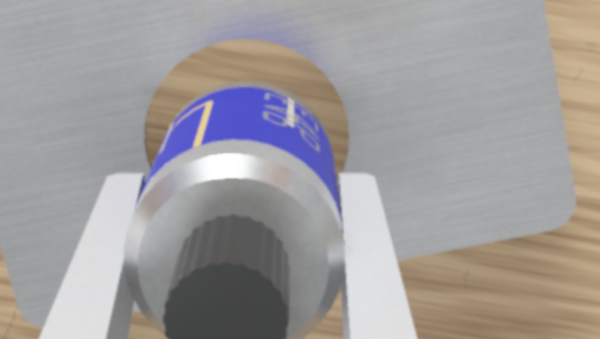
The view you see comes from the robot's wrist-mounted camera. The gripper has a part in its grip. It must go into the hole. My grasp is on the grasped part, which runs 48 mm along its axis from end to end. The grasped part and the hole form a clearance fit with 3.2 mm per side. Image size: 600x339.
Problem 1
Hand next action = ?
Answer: It's lined up and straight, so slide it straight in.
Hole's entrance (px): x=246, y=138
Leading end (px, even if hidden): x=247, y=159
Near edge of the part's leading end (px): x=257, y=90
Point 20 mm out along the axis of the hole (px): x=239, y=186
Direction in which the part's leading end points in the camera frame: [0.00, -0.19, 0.98]
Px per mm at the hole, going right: 6.2
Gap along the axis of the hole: 5 mm
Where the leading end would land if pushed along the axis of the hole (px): x=249, y=148
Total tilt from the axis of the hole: 0.0°
